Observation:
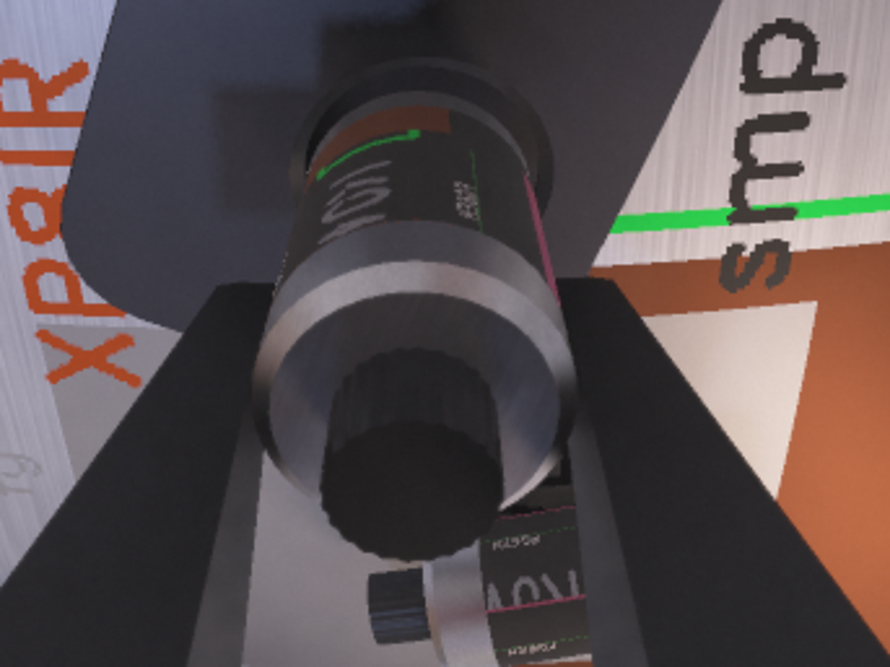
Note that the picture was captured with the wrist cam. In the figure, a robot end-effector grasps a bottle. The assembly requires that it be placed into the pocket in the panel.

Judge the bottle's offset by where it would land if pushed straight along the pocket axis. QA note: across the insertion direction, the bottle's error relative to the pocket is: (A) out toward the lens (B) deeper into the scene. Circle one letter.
A
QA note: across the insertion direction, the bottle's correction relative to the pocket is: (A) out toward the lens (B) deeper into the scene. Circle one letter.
B
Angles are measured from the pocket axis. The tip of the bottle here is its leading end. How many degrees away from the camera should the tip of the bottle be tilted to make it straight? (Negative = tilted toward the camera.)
-8.5°
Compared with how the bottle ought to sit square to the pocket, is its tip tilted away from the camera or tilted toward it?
Away from the camera
